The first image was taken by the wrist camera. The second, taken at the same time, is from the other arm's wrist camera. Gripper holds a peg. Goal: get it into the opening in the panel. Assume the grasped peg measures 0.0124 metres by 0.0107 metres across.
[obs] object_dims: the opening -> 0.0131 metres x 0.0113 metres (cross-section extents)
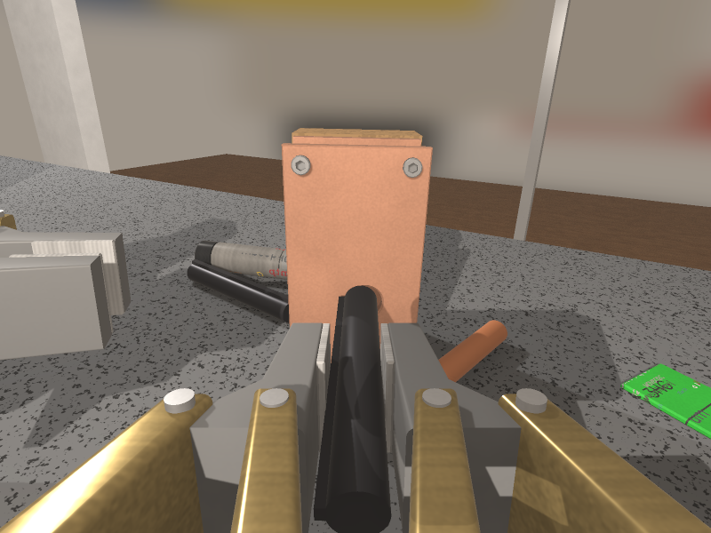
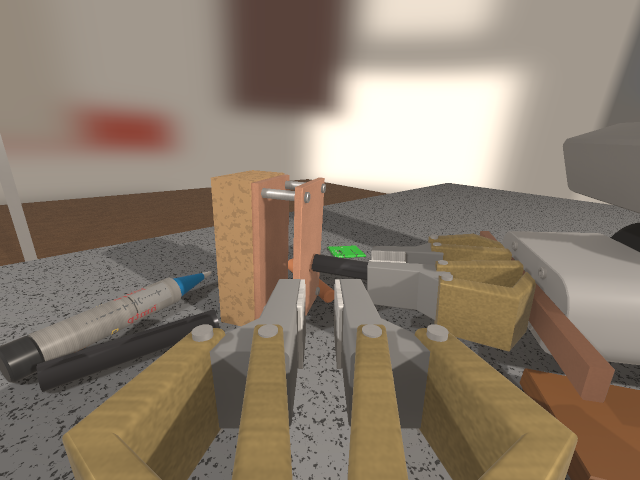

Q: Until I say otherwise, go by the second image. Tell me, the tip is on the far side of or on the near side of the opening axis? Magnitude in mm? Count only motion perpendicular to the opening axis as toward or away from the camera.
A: Near side, 2.0 mm
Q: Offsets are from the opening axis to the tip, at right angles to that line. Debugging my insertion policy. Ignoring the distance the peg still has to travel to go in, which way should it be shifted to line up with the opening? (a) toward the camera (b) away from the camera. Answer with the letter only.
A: b
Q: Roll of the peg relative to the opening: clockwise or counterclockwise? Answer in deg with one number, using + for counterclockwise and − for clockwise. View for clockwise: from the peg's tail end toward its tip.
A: 1
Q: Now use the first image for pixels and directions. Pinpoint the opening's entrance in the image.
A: (364,302)
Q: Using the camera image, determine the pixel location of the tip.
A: (360,300)
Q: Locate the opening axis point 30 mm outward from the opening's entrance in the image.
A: (366,355)
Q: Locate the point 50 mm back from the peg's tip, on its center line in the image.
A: (359,407)
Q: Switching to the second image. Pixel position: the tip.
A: (314,262)
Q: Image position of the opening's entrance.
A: (313,263)
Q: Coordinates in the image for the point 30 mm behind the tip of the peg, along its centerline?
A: (364,270)
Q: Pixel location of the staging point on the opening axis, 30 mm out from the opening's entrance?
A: (361,271)
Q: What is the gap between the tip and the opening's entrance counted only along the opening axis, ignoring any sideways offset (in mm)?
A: 1.5 mm
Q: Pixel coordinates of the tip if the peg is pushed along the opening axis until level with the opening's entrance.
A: (312,262)
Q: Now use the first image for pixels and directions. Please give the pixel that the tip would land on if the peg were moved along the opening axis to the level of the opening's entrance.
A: (360,298)
